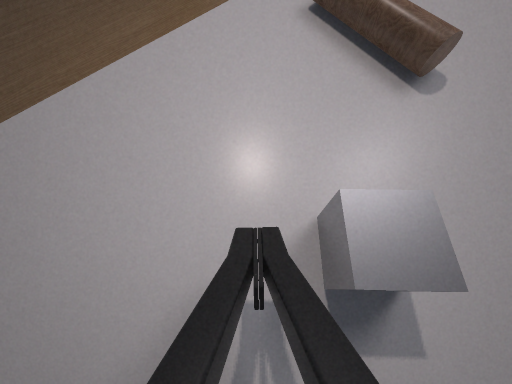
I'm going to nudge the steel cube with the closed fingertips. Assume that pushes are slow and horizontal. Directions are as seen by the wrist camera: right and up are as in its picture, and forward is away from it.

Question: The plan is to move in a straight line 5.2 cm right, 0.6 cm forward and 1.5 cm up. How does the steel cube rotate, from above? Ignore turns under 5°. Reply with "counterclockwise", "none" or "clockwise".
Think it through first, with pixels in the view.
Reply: The push goes from [257, 237] to [353, 206].
In the view, it goes mostly right.
The center of mass is at [373, 244]. Projected to the push's height, it's at [392, 237].
The push's line passes above the center of mass.
Pushing right, above the center of mass, turns it clockwise.
Answer: clockwise
